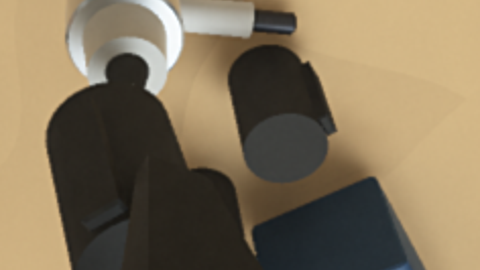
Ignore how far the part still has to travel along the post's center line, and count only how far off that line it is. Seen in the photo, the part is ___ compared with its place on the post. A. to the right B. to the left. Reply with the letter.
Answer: B

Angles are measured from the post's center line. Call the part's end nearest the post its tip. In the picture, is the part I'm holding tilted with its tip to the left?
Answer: Yes

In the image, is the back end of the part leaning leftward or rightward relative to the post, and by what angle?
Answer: Rightward, 8°
